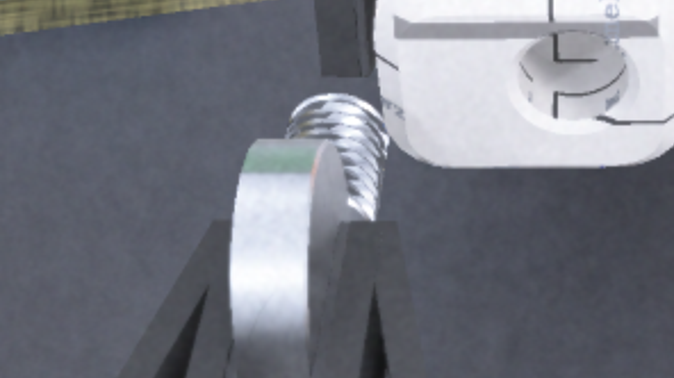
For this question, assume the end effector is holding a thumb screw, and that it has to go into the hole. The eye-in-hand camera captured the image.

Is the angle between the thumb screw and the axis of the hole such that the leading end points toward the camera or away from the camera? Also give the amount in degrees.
0°
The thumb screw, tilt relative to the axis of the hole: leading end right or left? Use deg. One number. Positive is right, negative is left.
1
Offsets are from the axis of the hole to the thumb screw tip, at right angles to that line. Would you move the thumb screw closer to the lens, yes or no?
Yes
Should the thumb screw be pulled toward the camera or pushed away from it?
pulled
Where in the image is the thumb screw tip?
[339, 129]
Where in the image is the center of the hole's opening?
[573, 83]
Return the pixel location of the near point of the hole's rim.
[579, 38]
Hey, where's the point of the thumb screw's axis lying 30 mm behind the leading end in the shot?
[296, 355]
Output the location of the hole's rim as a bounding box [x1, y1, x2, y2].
[517, 38, 628, 126]
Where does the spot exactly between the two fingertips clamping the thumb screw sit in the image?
[312, 263]
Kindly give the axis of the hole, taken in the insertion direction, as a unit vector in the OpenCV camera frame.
[-0.02, -0.72, 0.69]
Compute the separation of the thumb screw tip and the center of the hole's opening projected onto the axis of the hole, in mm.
4.4 mm
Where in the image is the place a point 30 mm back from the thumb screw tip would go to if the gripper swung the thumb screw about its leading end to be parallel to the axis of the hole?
[305, 357]
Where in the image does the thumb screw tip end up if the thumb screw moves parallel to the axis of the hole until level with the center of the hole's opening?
[343, 101]
